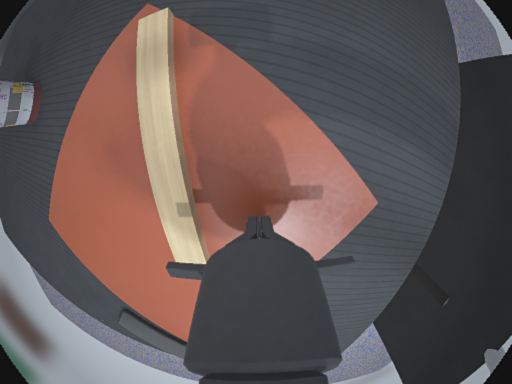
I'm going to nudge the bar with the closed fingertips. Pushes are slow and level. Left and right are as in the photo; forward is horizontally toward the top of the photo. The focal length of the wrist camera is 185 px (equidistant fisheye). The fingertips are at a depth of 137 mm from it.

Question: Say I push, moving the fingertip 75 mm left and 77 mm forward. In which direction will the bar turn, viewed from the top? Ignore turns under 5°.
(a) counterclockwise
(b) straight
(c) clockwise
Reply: b
